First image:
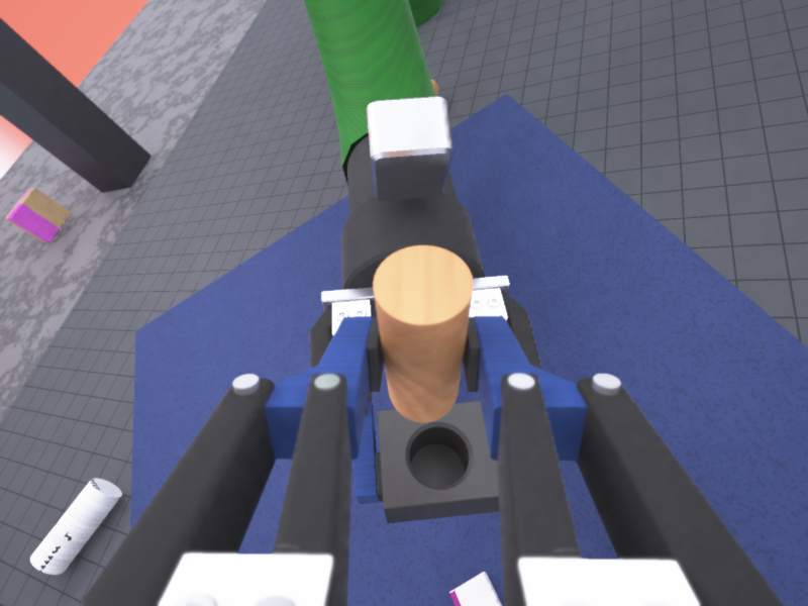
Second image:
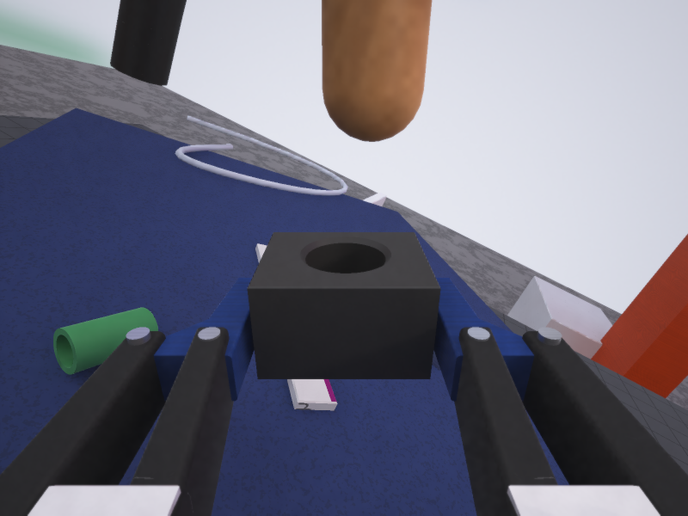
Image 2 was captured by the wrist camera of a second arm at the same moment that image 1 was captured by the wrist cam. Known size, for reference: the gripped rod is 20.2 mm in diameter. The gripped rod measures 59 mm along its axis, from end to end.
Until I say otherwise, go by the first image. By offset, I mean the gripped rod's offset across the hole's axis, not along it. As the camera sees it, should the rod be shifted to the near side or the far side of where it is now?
the near side

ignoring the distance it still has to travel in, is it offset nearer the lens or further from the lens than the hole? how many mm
further from the lens, 6.6 mm

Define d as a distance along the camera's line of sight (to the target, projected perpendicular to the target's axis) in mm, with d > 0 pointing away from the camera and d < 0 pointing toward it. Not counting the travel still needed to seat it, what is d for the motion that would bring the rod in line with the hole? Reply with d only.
-6.6

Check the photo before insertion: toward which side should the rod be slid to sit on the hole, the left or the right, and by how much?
The right, 6.7 mm
